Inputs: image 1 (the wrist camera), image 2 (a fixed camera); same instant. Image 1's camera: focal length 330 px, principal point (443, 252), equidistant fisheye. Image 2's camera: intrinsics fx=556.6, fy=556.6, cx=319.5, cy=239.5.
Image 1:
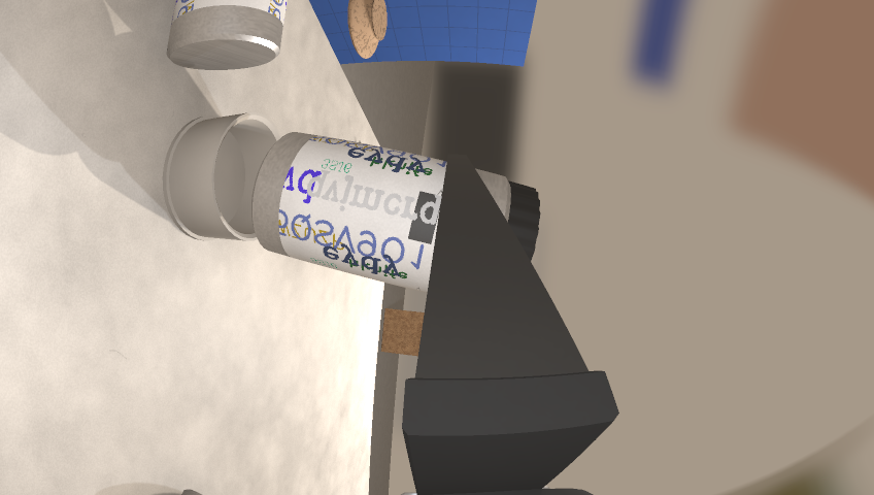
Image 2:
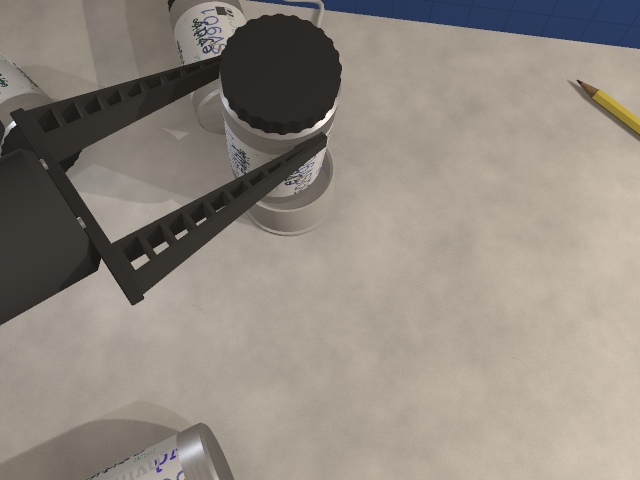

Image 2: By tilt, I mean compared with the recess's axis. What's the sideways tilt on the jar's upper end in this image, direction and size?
Right, 5°

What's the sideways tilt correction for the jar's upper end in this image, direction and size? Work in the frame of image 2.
Left, 5°

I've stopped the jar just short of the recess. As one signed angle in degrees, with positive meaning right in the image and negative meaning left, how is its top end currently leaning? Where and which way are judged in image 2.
5°

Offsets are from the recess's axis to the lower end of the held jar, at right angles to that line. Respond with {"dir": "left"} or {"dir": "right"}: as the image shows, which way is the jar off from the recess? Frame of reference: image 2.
{"dir": "left"}

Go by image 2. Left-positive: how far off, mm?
6.1 mm

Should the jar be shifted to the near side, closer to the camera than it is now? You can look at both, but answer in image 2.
No

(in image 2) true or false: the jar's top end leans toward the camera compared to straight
true
